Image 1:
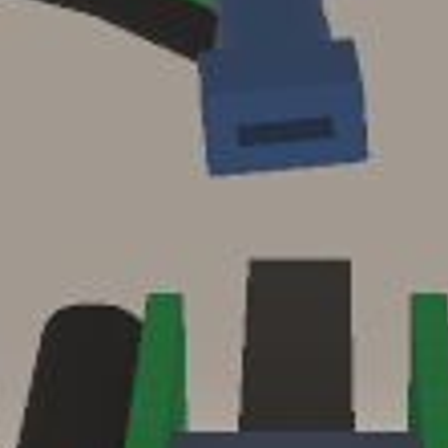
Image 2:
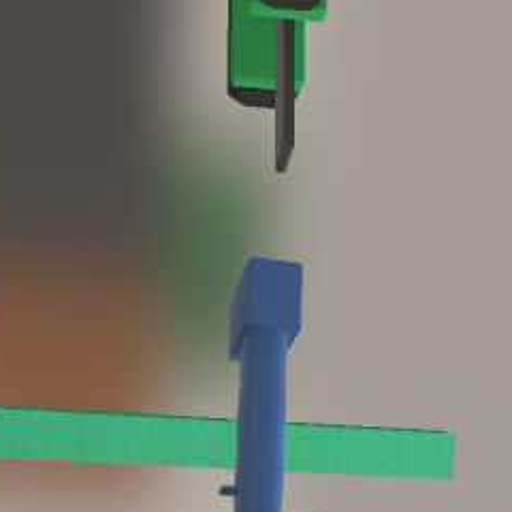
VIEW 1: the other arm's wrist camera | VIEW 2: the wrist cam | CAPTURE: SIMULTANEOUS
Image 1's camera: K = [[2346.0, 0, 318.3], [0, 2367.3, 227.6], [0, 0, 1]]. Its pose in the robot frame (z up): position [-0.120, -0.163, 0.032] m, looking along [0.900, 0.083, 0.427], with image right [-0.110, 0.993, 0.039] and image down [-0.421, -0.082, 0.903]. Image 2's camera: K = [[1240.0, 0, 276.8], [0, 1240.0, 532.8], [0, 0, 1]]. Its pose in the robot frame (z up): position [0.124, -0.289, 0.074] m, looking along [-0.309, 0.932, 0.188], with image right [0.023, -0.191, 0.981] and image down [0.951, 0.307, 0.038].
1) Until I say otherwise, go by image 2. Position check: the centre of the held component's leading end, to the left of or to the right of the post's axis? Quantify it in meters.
0.0023 m left

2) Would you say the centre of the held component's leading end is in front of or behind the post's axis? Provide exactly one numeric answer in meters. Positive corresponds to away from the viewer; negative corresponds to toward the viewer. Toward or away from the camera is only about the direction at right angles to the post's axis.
-0.0015

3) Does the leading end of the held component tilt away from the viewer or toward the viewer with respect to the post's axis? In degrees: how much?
4° away

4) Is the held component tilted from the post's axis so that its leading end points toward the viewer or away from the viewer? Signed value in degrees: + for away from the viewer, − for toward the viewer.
4

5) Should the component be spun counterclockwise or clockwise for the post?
Counterclockwise

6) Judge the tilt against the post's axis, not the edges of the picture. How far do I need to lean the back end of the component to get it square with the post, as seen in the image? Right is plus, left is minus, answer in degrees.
2°

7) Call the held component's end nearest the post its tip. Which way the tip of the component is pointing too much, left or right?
It points too much to the right.

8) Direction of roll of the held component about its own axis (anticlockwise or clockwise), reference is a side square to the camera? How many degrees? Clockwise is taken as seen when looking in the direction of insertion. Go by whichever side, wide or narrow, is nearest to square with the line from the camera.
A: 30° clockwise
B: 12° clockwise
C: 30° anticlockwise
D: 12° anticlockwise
B
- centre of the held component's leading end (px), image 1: (285,131)
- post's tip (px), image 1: (299,265)
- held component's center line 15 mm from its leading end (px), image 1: (275,51)
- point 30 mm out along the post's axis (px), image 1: (302,99)
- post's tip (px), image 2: (284,161)
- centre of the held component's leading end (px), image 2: (266,281)
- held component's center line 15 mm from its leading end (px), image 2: (261,390)
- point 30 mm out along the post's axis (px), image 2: (283,377)
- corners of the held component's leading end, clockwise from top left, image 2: (249,254), (304,262), (280,306), (230,299)
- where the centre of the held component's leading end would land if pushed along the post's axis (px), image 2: (267,155)
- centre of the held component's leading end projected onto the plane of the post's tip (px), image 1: (282,233)
